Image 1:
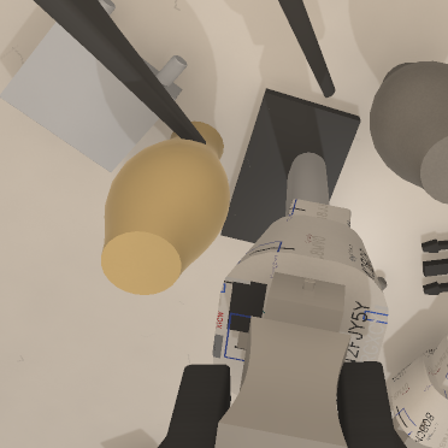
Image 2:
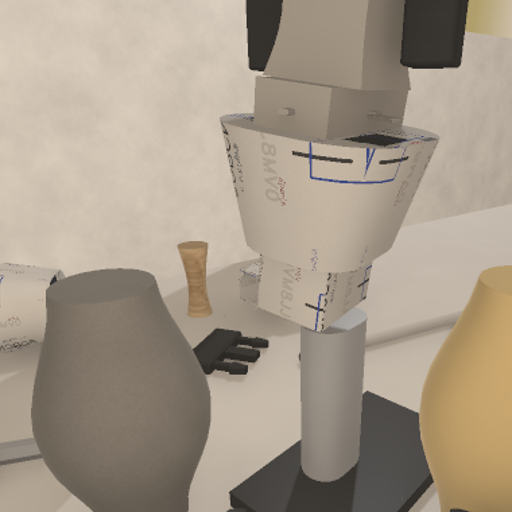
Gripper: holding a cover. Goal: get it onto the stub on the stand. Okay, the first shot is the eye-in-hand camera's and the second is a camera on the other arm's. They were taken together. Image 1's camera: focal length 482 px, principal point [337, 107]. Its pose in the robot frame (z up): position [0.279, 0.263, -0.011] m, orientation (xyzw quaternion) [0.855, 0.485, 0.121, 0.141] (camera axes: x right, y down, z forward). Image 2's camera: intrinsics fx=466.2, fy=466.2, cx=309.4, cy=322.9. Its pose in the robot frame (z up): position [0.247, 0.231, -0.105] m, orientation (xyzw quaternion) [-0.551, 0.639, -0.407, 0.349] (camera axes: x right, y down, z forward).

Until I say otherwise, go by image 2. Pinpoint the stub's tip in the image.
[334, 318]

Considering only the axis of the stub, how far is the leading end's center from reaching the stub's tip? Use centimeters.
0.94 cm

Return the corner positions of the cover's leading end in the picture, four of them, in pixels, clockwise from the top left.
[255, 306], [308, 276], [367, 297], [320, 333]

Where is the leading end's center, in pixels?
[313, 302]

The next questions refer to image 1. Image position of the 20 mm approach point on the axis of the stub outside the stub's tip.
[308, 281]

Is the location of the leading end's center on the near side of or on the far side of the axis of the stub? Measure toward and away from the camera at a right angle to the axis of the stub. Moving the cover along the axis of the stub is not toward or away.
near side

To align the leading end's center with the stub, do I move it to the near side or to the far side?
far side

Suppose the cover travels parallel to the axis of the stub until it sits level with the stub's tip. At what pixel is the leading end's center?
[314, 221]

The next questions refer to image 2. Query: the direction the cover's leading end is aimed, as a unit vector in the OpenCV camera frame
[-0.10, 0.86, 0.50]

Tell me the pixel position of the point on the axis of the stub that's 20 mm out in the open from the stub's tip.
[335, 258]

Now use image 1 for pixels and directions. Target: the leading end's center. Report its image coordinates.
[315, 236]

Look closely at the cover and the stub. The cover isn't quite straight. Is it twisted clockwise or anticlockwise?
anticlockwise

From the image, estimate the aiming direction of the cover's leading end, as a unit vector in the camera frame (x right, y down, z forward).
[0.06, -0.32, 0.95]

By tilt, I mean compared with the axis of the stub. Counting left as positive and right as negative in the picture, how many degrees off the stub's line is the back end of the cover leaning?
7°

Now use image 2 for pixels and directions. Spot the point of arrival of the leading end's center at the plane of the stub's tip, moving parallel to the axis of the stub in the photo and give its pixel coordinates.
[313, 330]

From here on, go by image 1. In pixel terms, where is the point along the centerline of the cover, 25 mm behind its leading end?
[307, 282]

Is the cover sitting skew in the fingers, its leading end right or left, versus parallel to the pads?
right

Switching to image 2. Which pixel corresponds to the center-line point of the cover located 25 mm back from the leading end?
[323, 219]

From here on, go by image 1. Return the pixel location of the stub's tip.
[308, 245]

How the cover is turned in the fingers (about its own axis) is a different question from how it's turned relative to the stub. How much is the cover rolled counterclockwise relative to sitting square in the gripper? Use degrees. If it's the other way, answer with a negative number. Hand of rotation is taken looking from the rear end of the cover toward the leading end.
-7

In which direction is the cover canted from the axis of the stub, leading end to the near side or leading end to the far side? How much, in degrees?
3° to the far side

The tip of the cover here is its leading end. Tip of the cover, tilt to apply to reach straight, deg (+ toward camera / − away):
3°

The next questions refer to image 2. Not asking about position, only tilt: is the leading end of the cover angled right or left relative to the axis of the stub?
left
